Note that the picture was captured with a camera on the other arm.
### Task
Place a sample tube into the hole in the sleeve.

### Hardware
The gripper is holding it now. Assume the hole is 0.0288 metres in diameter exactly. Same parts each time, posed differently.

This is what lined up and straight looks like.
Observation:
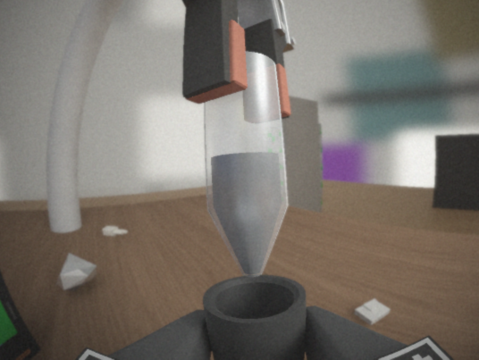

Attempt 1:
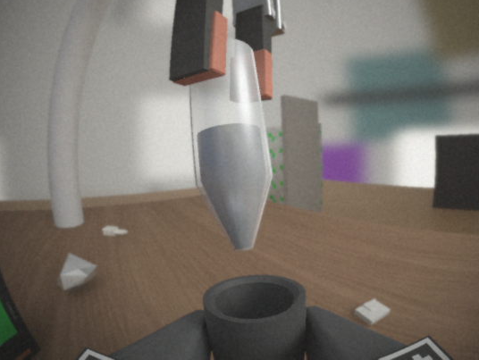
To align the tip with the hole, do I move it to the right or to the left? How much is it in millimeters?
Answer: 2.6 mm right
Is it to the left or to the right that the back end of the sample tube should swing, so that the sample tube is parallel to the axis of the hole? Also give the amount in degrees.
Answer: 4° right
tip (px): (243, 248)
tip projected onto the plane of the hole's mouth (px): (246, 292)
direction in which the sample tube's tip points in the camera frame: [0.13, 0.97, -0.20]

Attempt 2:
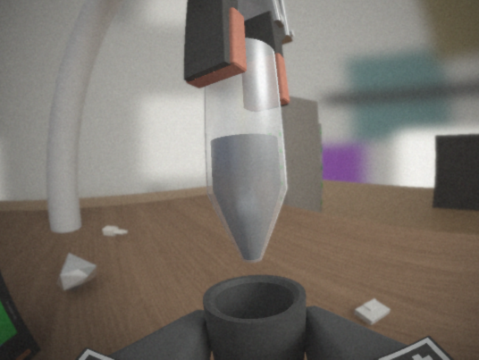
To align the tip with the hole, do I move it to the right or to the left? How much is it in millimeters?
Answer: 0.2 mm left
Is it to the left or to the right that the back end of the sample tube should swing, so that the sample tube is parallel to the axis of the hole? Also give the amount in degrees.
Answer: 0°
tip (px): (251, 259)
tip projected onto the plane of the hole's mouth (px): (254, 294)
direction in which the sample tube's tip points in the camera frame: [0.06, 0.99, -0.16]

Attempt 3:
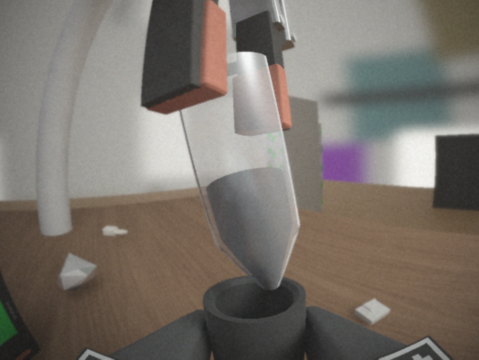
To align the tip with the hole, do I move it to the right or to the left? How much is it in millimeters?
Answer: 6.2 mm left
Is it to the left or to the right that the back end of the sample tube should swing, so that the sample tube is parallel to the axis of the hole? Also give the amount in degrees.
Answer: 9° right
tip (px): (270, 284)
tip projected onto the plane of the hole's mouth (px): (271, 291)
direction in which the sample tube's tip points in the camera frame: [0.21, 0.97, 0.13]

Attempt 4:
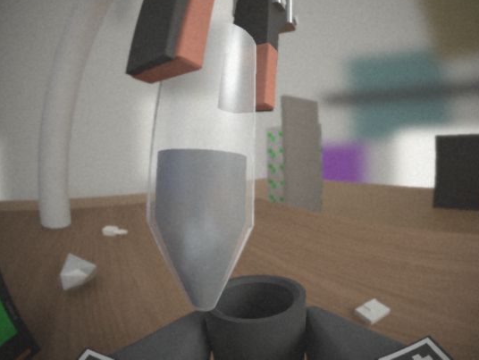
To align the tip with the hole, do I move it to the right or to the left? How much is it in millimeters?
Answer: 16.3 mm right
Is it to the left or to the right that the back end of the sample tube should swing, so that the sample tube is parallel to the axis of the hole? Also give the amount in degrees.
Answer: 5° left
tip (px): (202, 305)
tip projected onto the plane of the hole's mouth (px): (206, 326)
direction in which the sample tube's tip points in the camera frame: [-0.01, 0.98, -0.19]

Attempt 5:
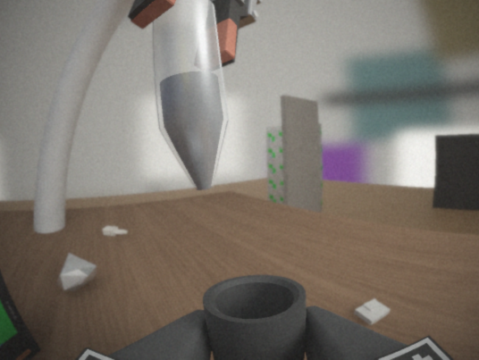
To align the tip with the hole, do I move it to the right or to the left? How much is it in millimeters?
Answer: 15.1 mm right
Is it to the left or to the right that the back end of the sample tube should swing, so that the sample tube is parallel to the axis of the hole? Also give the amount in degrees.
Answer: 7° right
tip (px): (204, 188)
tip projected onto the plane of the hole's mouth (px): (213, 285)
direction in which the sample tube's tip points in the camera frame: [0.15, 0.99, 0.02]

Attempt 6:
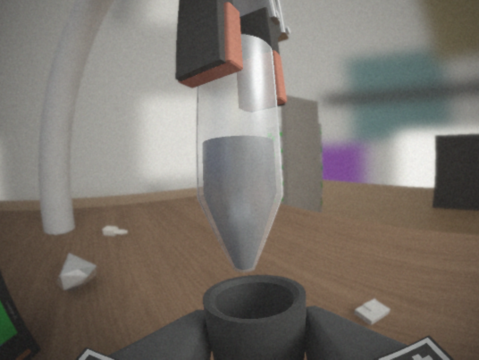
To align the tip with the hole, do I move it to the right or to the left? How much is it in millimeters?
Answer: 2.7 mm right
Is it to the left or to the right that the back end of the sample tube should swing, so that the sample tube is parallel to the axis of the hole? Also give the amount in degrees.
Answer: 1° left
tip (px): (244, 268)
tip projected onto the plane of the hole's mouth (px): (246, 301)
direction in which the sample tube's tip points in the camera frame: [0.05, 0.98, -0.17]

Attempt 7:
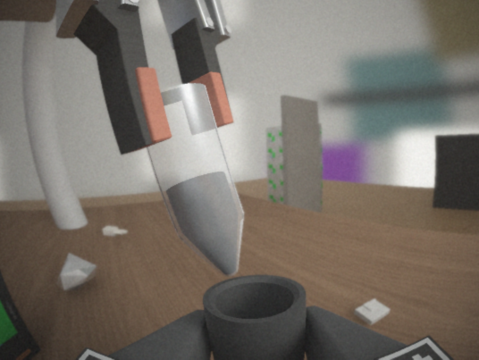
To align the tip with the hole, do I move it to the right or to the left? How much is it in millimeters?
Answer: 8.4 mm right
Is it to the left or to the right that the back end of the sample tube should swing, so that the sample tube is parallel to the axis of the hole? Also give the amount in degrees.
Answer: 14° right
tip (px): (230, 271)
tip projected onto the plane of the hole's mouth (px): (230, 279)
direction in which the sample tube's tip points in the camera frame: [0.28, 0.96, 0.09]
